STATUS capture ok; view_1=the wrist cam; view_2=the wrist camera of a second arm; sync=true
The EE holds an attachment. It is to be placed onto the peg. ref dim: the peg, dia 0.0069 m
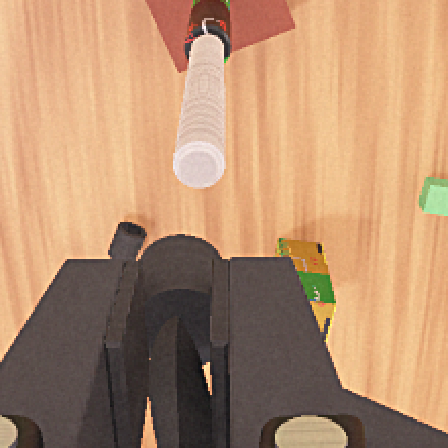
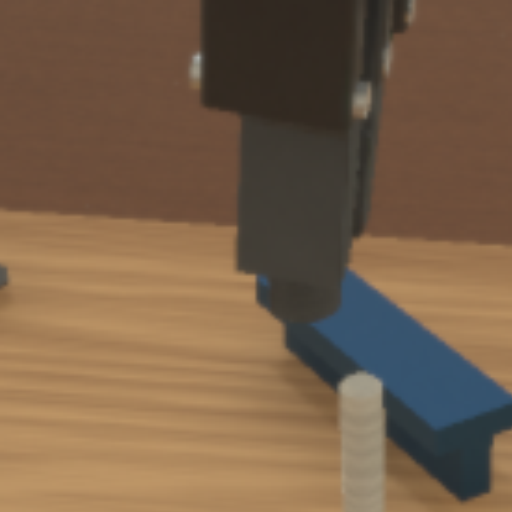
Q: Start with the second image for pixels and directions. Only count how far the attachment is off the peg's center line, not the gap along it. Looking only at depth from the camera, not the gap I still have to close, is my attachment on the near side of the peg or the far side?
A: It's on the far side.
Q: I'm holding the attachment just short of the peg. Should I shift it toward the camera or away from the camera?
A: I should shift it toward the camera.
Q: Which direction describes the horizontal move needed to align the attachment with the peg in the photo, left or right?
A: Right
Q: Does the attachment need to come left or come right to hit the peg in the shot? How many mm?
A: Right, 8.2 mm
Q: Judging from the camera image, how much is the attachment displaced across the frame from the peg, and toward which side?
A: 8.2 mm toward the left
